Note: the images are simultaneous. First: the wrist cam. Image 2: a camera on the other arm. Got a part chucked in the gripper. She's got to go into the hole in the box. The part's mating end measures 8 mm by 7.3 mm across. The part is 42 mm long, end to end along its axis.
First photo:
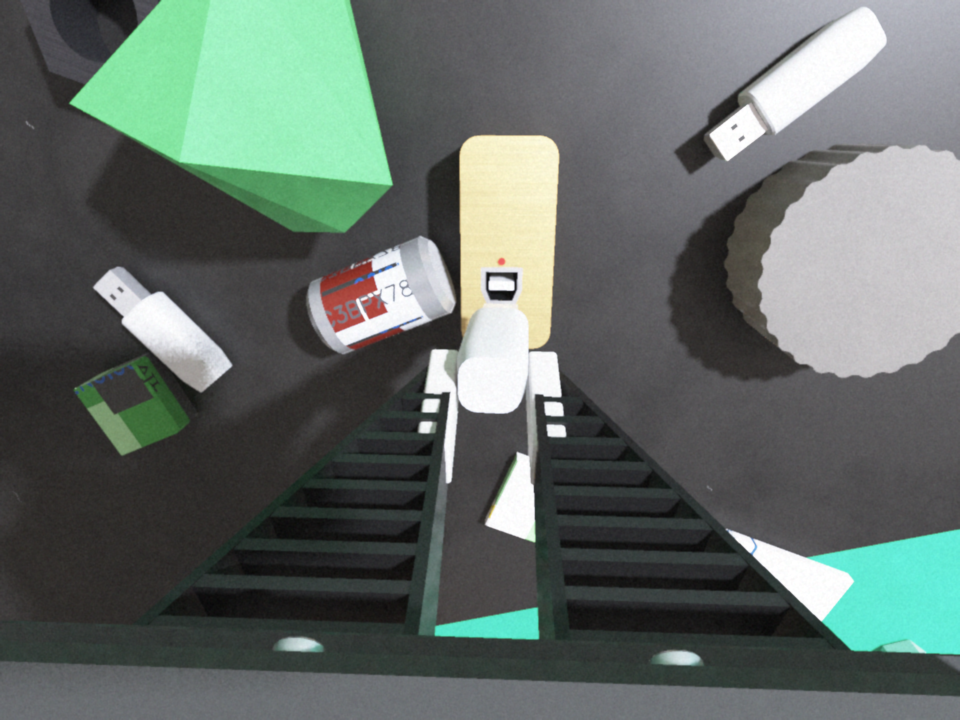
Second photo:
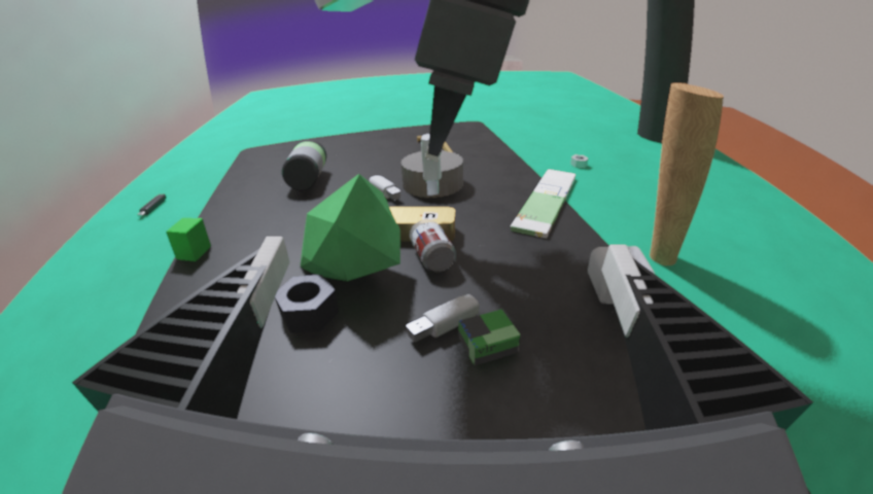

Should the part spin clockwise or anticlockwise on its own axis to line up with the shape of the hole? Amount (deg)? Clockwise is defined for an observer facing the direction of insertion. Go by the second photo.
anticlockwise, 1 deg
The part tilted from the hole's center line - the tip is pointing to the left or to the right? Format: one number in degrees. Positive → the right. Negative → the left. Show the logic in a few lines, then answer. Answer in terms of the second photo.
Tip at [433, 192]
20 mm back along its center line: [431, 166]
If it were straight, that would be at [432, 166]
The difference has a component of 0.7 px to the left
At about 1.45 px/mm, that's 0.7 / 1.45 = 0.5 mm
Its rear end leans asin(0.5 / 20) = 1° that way, so its tip points to the right
So: +1
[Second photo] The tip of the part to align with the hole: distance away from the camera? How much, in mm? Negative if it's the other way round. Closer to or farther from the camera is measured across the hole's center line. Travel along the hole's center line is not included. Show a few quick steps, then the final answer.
The second photo: tip at [433, 192], hole at [430, 215]
The first photo: tip at [500, 318], hole at [501, 286]
Let g be the gap along the axis, d the offset away from the second photo's camera, and s the offset to the right in the second photo
s ≈ 3.2 mm
In the second photo it looks 16.5 mm out along the axis: 0.88 g + 0.47 d = 16.5
In the first photo it looks 0.1 mm across the axis (right is positive): 0.99 d + 0.14 s = 0.1
Solving: g = 18.9 mm, d = -0.4 mm
So: +0.4
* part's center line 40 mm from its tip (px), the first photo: [490, 381]
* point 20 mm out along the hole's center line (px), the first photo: [500, 307]
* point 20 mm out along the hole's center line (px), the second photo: [429, 191]
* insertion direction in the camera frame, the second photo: [0.04, 0.85, 0.53]
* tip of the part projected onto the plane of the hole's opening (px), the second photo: [434, 215]
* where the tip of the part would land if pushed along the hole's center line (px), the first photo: [501, 297]
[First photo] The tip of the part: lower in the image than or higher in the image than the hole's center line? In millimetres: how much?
lower, 3.2 mm
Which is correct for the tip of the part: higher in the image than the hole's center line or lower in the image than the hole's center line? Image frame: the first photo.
lower
